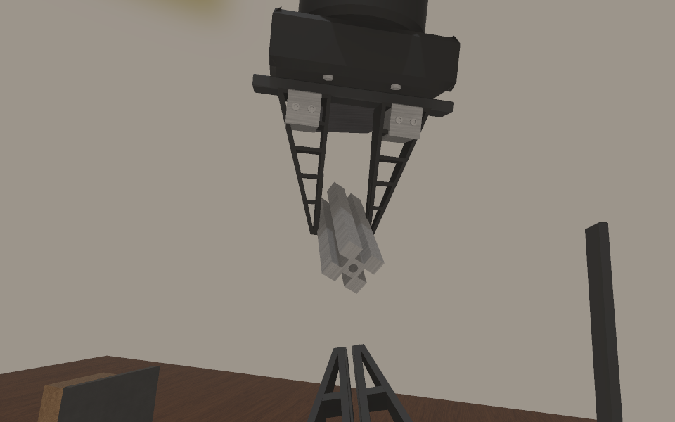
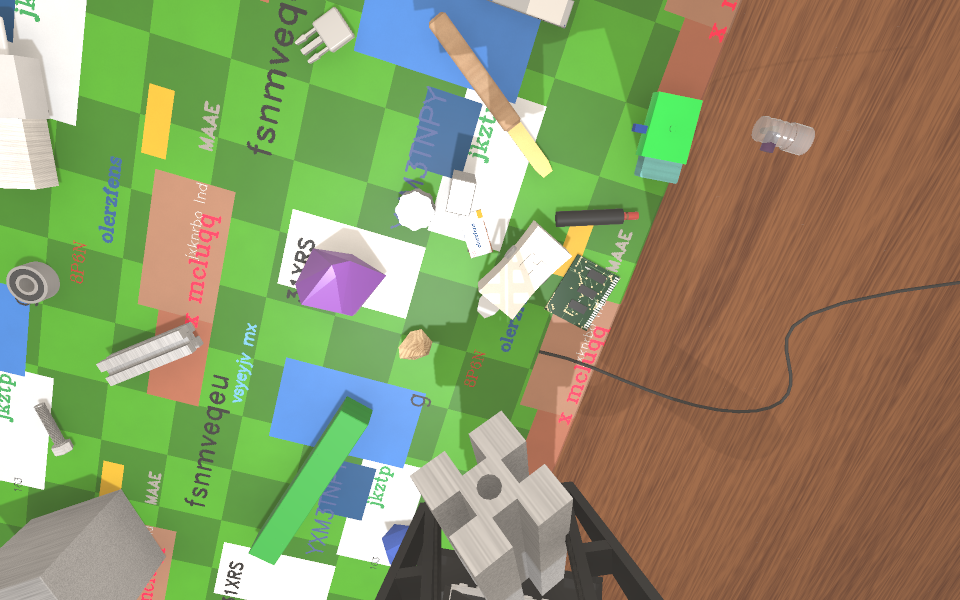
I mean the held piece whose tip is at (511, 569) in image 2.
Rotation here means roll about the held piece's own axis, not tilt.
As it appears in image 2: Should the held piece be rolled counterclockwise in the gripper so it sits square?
no
